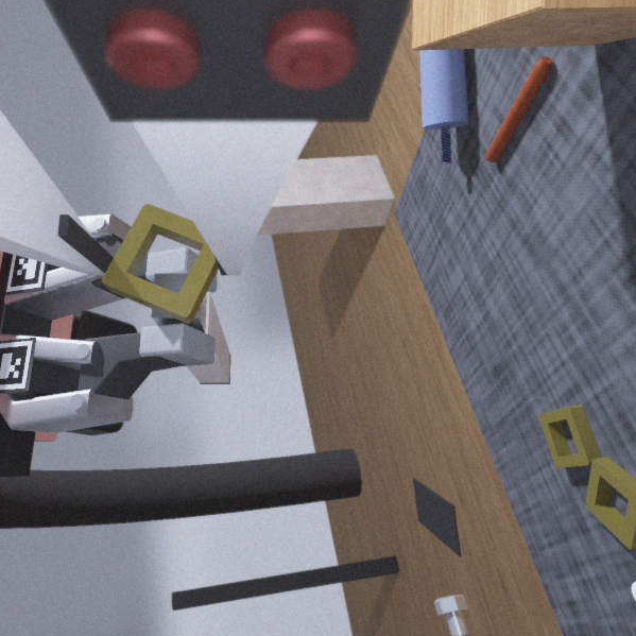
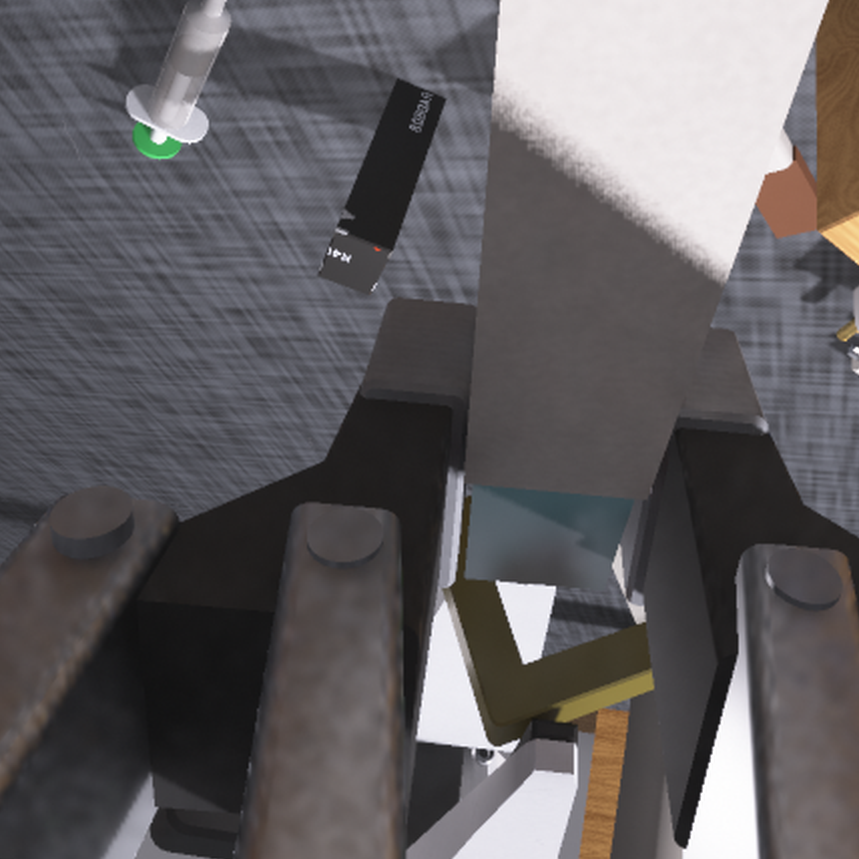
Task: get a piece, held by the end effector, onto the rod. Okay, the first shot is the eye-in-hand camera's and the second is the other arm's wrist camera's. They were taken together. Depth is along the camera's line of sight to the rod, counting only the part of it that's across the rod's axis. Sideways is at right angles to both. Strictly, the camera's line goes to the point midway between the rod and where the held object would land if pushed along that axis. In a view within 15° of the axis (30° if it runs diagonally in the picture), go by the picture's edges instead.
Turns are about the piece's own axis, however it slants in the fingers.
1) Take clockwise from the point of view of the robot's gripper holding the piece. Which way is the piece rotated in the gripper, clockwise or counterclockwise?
clockwise
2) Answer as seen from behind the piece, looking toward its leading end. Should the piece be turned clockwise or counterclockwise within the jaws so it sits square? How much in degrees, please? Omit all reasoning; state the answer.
counterclockwise, 23°
